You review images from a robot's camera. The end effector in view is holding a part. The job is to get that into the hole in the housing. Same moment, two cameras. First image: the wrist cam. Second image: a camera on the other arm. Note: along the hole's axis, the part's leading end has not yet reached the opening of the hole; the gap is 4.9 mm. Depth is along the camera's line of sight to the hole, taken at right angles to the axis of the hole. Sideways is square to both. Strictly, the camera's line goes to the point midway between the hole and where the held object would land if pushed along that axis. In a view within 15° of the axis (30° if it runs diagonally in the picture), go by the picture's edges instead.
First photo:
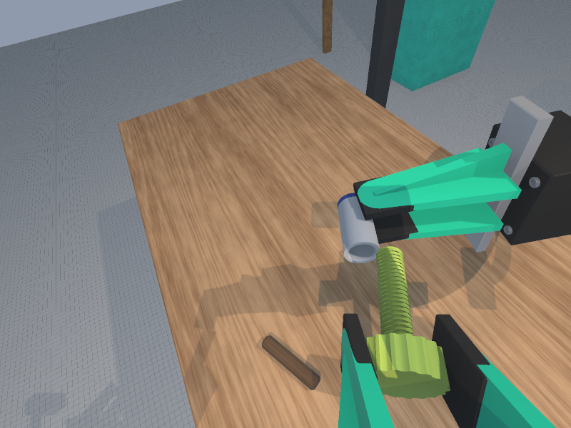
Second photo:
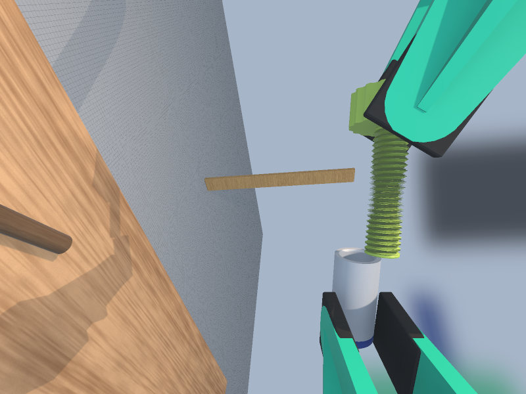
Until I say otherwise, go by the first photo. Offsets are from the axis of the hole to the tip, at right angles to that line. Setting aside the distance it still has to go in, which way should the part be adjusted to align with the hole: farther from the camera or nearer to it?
Farther
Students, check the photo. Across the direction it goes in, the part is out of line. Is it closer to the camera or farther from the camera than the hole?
Closer
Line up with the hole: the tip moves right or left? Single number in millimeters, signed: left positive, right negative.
12.3
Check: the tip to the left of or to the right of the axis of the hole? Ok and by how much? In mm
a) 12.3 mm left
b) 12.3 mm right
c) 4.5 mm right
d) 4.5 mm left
b
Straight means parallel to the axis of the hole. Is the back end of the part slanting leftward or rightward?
It slants leftward.
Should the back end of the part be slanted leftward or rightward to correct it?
It should be slanted rightward.
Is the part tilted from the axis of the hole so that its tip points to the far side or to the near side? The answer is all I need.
Far side
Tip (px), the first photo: (389, 253)
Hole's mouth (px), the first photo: (361, 253)
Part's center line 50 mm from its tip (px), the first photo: (400, 367)
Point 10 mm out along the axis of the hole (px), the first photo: (365, 270)
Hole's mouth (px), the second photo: (357, 255)
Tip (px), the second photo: (381, 254)
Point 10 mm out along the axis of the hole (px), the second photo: (359, 230)
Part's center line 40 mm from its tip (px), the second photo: (390, 140)
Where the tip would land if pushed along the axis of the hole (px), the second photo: (380, 267)
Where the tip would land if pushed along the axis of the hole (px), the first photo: (386, 245)
